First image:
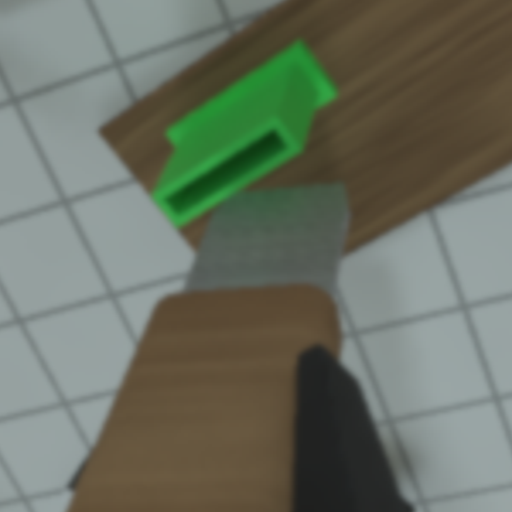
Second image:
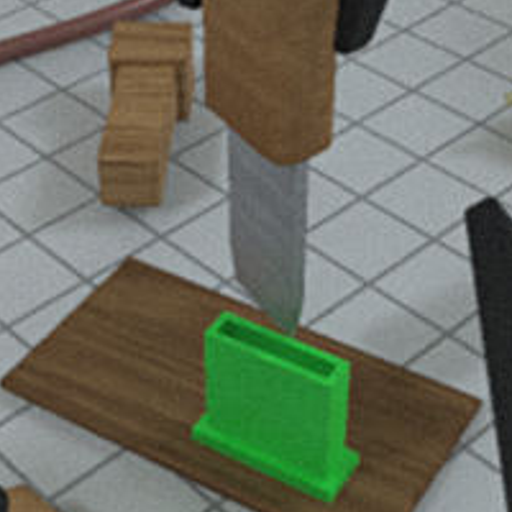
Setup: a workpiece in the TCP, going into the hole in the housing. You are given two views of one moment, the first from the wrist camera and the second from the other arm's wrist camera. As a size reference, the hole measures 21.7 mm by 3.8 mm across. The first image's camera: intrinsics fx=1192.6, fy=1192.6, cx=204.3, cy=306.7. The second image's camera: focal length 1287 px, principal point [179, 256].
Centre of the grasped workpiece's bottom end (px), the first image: [287, 191]
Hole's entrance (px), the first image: [224, 173]
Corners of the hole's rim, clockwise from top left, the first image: [162, 198], [274, 128], [289, 147], [177, 217]
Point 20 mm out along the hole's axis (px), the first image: [198, 235]
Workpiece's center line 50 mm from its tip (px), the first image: [231, 378]
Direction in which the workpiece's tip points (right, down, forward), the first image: [0.19, -0.52, 0.83]
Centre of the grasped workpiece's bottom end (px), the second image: [265, 307]
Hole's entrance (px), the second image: [276, 347]
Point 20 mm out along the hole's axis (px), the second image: [277, 256]
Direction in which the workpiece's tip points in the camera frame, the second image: [0.03, 0.77, 0.64]
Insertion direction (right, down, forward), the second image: [0.04, 0.77, 0.64]
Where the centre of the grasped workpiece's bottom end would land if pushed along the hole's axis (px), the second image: [265, 308]
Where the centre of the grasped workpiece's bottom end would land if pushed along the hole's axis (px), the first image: [287, 190]
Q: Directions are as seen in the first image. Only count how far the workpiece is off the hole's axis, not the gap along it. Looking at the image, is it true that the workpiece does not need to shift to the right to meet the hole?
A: Yes
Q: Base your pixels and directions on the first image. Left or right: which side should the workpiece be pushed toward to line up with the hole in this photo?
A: left
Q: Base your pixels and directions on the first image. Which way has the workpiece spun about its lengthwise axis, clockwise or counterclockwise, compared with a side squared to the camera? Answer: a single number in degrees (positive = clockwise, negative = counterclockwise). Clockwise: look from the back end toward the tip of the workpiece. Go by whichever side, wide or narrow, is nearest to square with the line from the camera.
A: -24
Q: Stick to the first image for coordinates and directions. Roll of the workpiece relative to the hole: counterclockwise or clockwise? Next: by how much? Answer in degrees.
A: Clockwise, 27 degrees
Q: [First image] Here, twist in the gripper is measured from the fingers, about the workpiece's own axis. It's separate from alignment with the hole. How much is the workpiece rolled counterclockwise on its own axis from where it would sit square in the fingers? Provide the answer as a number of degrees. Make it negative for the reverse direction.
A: -27
